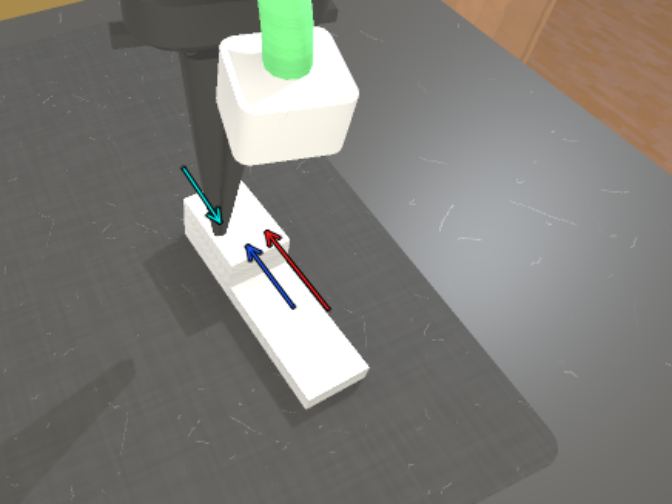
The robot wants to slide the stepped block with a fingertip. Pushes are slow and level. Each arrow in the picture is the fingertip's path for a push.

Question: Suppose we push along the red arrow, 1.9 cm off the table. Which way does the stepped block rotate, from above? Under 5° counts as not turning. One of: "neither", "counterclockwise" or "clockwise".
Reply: counterclockwise
